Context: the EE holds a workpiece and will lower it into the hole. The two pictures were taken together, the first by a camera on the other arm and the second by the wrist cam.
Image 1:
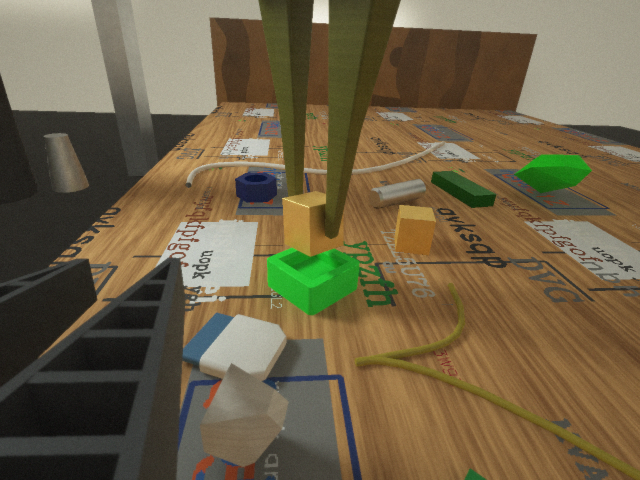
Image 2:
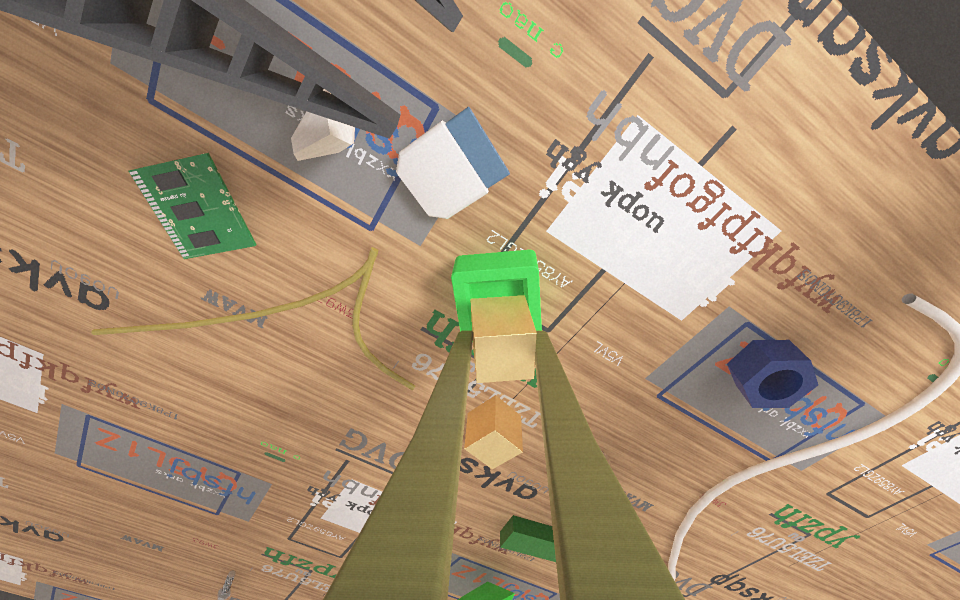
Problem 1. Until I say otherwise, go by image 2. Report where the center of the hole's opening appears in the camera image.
(498, 307)
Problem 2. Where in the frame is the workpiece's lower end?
(497, 318)
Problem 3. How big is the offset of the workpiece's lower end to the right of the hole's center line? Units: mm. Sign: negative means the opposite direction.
0.0
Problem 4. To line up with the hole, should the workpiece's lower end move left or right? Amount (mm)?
0.0 mm
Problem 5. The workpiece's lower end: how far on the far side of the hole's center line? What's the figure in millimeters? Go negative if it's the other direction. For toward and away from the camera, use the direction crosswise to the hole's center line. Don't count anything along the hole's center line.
-0.2
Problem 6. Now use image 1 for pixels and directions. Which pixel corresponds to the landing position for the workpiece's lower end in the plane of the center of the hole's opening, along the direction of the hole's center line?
(313, 260)
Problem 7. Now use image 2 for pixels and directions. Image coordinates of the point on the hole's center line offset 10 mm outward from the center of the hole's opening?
(497, 319)
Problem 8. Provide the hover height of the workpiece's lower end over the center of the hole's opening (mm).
10.1 mm
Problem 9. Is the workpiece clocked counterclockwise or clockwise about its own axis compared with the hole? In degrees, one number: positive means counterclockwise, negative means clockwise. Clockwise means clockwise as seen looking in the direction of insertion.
-5
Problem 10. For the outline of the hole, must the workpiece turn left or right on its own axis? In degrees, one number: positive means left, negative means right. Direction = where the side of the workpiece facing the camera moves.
5
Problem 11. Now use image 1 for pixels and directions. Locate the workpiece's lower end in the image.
(313, 244)
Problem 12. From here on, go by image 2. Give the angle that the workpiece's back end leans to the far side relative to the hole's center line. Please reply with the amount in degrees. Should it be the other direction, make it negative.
2
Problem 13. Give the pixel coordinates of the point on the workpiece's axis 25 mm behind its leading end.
(505, 356)
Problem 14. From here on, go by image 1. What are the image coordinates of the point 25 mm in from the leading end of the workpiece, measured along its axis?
(312, 200)
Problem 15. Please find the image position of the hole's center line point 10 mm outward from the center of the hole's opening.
(314, 244)
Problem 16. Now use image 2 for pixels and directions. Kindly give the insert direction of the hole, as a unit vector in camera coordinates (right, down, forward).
[0.04, -0.49, 0.87]
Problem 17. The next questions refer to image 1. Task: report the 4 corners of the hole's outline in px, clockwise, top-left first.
(282, 259), (314, 245), (343, 261), (312, 277)
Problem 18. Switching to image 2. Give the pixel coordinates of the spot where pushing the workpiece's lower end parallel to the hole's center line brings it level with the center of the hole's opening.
(498, 306)
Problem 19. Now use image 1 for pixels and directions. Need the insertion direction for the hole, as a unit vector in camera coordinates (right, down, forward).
[-0.04, 0.88, 0.47]
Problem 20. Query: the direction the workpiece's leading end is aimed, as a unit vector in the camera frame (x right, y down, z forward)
[0.01, 0.93, 0.37]
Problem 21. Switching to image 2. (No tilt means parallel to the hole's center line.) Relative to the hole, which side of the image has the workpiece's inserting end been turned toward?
Left
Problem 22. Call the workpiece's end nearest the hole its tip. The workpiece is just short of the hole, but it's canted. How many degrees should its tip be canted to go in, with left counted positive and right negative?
-7°
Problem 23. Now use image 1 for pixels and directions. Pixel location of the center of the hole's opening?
(313, 260)
